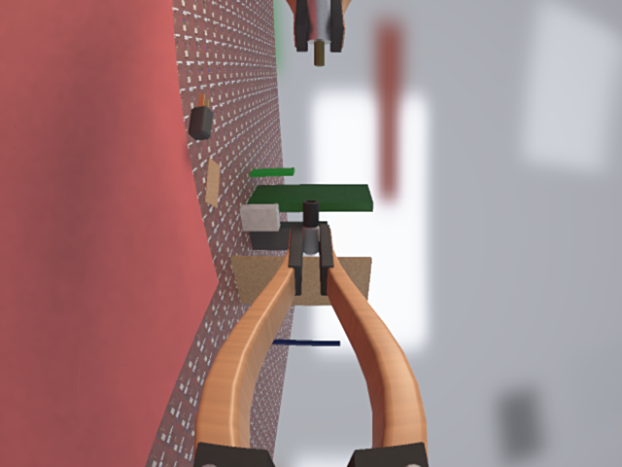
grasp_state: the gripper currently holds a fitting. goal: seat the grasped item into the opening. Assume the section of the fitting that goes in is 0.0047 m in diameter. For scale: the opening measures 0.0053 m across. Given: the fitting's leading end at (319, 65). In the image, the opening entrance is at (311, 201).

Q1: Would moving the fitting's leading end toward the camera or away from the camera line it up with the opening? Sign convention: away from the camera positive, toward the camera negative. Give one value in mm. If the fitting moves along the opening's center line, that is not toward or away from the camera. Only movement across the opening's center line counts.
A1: 6.8
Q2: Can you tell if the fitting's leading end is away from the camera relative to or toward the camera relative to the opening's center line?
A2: Toward
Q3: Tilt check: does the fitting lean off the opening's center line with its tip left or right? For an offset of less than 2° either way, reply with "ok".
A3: ok
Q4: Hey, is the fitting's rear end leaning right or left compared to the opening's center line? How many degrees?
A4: 0°
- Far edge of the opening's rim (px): (311, 200)
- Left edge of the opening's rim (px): (305, 201)
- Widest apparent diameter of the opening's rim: 11 px
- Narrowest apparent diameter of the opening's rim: 3 px
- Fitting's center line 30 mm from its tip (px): (319, 6)
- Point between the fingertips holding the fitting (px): (319, 40)
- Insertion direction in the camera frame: [0.00, 0.94, 0.34]
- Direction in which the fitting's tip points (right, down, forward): [0.00, 0.93, 0.36]
